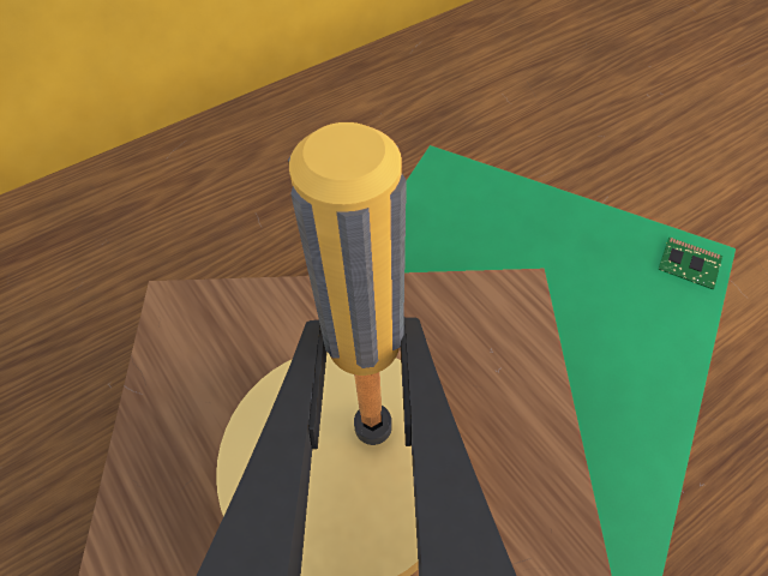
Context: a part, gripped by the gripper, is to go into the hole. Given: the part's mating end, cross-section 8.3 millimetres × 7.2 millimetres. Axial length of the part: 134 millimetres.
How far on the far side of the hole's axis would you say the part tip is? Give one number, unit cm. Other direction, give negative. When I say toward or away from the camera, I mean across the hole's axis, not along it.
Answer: -0.06

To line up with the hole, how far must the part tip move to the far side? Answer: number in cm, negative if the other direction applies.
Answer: +0.06

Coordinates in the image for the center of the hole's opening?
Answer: (372, 420)

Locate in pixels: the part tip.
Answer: (371, 417)

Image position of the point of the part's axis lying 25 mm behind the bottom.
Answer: (368, 390)

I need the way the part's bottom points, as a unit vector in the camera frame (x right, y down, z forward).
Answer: [0.01, 0.55, 0.84]

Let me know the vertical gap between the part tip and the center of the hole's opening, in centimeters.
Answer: 0.56

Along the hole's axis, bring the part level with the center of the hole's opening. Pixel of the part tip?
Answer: (372, 422)
